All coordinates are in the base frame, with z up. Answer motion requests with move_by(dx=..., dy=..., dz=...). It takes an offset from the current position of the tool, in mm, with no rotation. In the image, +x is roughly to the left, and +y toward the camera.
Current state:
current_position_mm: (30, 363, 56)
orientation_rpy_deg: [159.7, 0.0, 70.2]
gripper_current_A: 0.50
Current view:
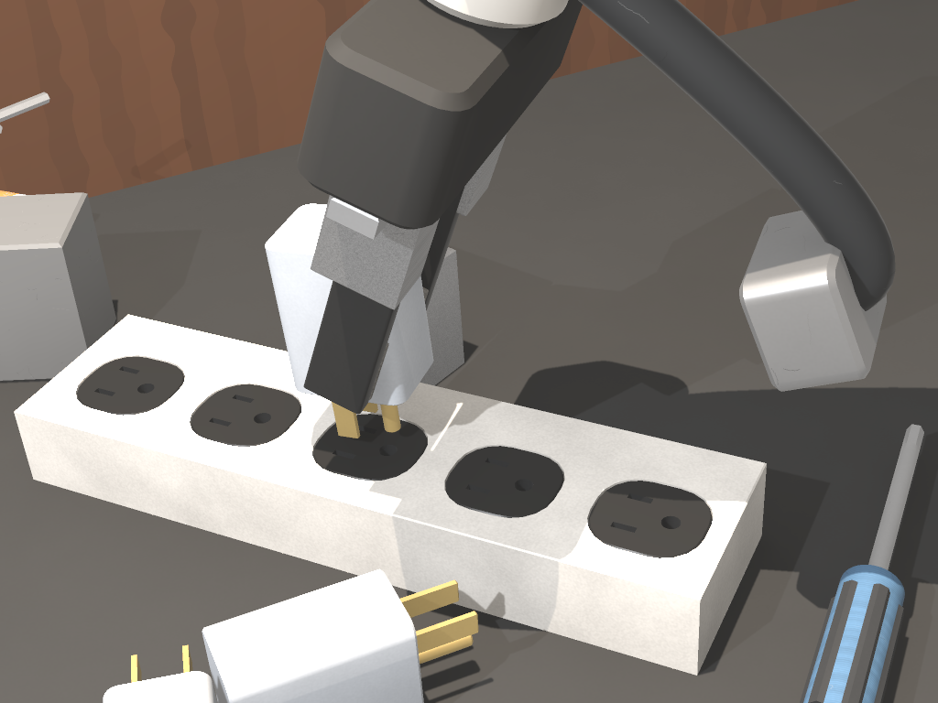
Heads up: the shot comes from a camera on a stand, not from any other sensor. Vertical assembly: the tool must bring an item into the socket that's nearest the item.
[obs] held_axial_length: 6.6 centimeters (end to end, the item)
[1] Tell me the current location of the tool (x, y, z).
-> (30, 363, 56)
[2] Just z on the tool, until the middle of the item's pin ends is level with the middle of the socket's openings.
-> move_by(dx=0, dy=0, dz=-5)
